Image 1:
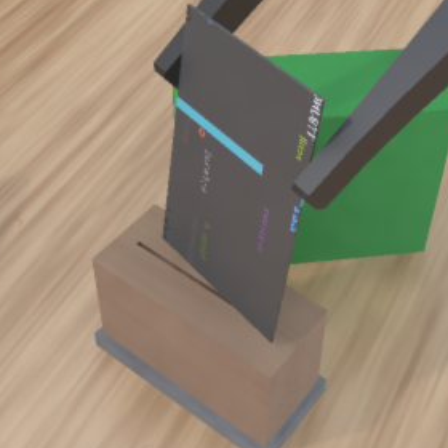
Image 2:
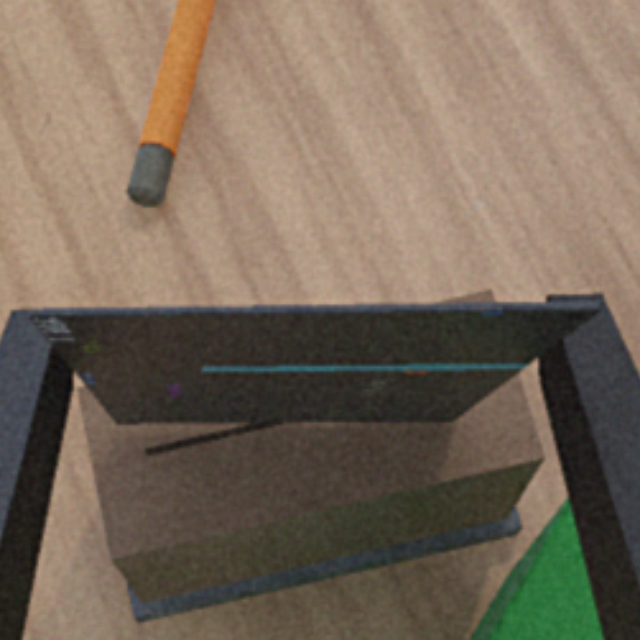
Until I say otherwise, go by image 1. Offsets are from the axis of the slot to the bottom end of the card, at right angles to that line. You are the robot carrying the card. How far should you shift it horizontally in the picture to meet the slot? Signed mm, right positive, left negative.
-4 mm
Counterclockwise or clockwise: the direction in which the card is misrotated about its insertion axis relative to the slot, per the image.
clockwise
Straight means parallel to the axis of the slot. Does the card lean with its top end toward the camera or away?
away
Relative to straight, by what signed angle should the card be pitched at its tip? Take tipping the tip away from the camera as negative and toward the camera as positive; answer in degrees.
-9°
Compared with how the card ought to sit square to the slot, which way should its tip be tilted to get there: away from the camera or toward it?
Away from the camera
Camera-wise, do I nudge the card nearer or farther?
farther
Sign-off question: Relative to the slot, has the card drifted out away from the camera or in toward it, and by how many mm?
In toward the camera, 2 mm
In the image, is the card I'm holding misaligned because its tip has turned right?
No
